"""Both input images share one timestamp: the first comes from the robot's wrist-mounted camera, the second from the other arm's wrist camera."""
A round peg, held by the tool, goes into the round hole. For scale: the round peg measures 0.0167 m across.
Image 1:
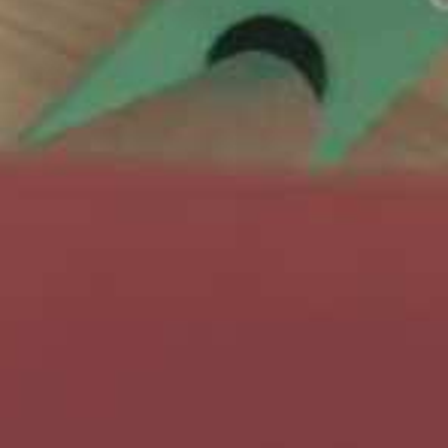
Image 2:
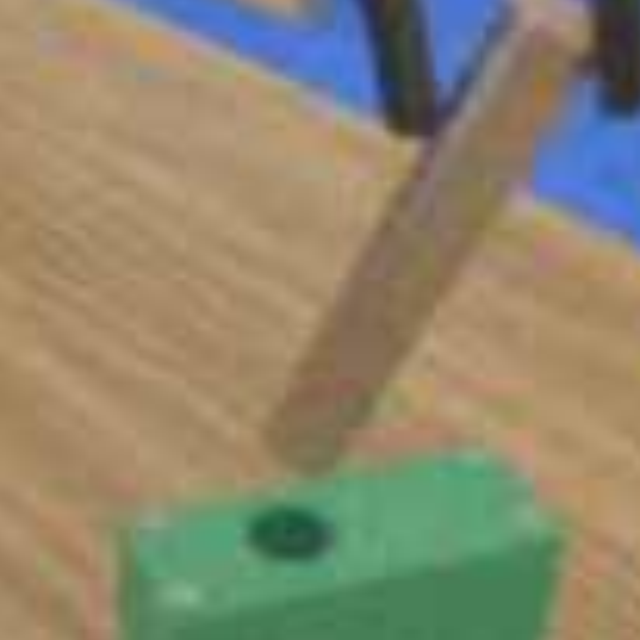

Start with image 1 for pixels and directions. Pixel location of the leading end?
(258, 116)
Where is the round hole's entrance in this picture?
(264, 79)
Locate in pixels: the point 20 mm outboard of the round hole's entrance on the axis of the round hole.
(259, 111)
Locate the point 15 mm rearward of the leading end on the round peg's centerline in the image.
(206, 143)
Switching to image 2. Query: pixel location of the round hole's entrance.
(291, 530)
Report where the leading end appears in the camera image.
(299, 444)
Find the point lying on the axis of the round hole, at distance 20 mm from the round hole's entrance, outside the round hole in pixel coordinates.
(298, 449)
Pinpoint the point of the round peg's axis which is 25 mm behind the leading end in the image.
(355, 352)
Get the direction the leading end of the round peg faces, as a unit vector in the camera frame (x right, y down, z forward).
[-0.39, 0.62, 0.69]
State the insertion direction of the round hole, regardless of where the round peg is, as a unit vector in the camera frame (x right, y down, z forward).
[-0.06, 0.78, 0.62]
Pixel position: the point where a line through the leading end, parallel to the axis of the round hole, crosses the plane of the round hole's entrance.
(292, 529)
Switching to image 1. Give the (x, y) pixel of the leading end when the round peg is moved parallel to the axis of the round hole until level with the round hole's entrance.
(263, 81)
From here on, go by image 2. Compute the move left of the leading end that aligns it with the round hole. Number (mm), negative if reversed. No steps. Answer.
0
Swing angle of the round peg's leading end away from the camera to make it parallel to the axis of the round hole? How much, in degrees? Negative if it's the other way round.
-8
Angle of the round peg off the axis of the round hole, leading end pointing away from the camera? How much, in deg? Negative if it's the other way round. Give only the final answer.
8
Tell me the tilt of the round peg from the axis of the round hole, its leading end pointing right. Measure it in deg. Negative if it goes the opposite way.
-20
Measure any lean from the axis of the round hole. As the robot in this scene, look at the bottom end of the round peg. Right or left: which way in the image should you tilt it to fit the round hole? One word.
right
